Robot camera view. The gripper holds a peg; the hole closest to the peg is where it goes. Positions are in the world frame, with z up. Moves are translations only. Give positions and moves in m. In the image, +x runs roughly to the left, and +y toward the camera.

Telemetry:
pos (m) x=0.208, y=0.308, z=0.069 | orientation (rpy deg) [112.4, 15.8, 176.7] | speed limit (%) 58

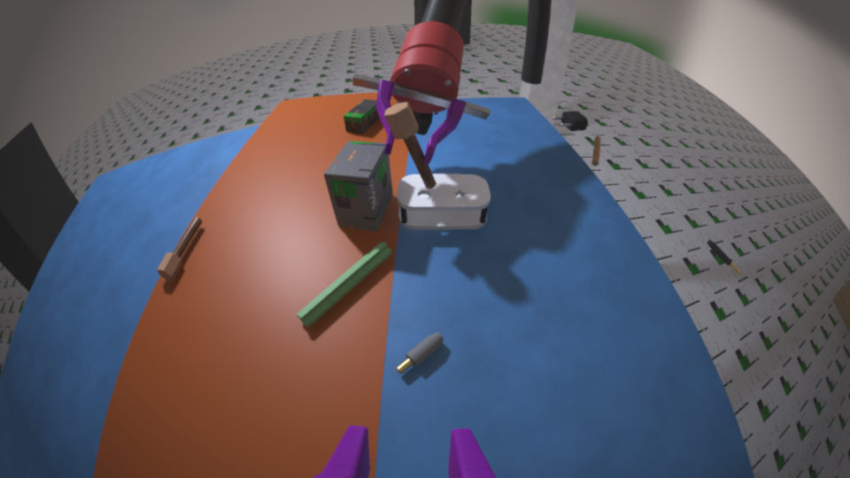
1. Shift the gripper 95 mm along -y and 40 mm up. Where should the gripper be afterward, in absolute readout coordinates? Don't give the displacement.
x=0.208, y=0.213, z=0.109
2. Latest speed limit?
58%
